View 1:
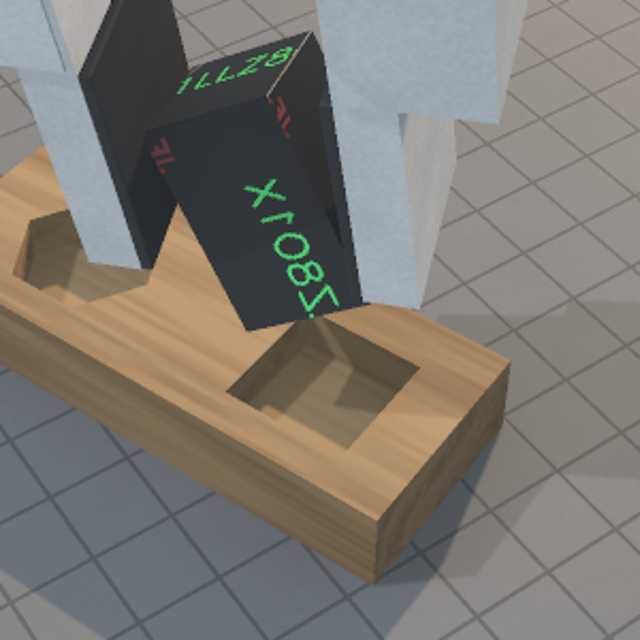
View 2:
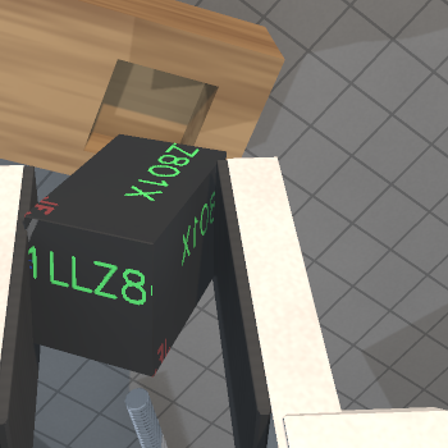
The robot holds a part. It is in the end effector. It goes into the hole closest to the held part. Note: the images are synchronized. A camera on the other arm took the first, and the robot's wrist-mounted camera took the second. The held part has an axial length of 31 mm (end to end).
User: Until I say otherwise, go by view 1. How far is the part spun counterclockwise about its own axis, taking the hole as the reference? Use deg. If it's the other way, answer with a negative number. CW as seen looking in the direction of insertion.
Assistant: 21
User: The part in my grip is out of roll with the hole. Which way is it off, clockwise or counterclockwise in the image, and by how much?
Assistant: Counterclockwise, by 21°.
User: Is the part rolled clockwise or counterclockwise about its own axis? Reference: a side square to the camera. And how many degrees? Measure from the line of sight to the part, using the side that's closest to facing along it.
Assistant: Clockwise, 30 degrees
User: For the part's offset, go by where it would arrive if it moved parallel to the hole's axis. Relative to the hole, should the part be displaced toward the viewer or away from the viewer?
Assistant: Away from the viewer
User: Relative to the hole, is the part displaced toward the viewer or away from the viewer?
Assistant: Toward the viewer
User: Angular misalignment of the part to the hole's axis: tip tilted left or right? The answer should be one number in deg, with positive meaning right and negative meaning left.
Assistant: 25
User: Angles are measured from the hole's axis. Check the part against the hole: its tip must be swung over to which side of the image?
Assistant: Left
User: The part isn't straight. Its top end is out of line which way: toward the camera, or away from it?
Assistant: away
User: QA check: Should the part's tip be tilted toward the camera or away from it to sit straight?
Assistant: The tip should be tilted 18° away from the camera.
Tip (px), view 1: [328, 279]
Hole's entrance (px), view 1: [323, 379]
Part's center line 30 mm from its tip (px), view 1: [230, 86]
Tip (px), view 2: [171, 195]
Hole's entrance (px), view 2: [150, 118]
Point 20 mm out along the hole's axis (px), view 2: [164, 181]
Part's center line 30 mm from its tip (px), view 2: [90, 291]
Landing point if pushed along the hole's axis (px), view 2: [154, 125]
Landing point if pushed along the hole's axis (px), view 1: [326, 388]
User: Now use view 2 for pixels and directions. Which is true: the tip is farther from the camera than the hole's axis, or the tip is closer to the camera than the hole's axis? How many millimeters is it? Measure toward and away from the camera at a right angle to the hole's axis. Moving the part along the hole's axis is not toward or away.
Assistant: Farther, 1.6 mm
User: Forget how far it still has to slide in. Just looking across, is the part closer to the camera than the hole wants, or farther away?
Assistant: farther away
